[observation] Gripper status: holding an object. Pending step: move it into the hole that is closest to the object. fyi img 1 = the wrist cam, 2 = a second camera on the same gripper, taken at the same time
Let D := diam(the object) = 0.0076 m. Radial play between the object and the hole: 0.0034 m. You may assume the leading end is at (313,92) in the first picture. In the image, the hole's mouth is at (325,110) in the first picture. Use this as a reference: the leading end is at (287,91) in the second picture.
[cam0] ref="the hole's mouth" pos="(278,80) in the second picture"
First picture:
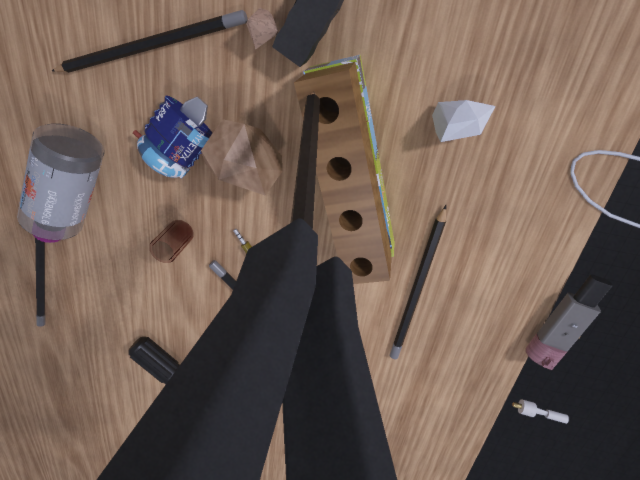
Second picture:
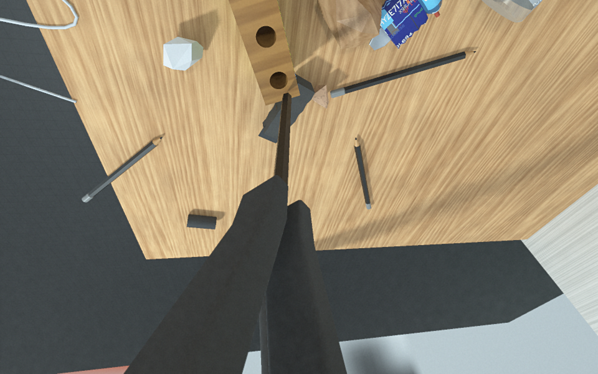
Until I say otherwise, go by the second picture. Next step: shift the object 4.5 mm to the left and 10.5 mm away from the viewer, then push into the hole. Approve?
No. That move goes the wrong way. Tilt the object's rear end 7 deg to the right and 10 deg away from the viewer, pivoting on its leading end. Shift the object 4.5 mm to the left and 10.5 mm toward the viewer. Then push it straight in.
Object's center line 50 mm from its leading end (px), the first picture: (309,133)
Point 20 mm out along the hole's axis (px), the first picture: (319,120)
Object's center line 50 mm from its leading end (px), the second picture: (285,118)
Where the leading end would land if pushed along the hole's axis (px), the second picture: (287,91)
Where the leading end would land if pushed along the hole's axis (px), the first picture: (313,92)
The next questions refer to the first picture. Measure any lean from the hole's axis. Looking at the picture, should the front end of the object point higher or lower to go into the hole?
lower
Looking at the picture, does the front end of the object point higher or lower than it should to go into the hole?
higher
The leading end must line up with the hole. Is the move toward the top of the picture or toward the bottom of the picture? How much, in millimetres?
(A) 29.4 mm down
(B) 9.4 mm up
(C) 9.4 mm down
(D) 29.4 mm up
C
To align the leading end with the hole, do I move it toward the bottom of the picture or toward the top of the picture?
Down
